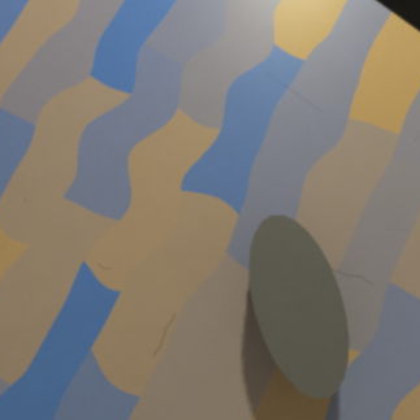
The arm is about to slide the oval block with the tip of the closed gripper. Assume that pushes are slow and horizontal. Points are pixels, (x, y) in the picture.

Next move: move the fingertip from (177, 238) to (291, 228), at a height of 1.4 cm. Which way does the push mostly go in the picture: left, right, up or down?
right

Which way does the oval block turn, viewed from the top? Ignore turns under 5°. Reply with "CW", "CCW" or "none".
CW
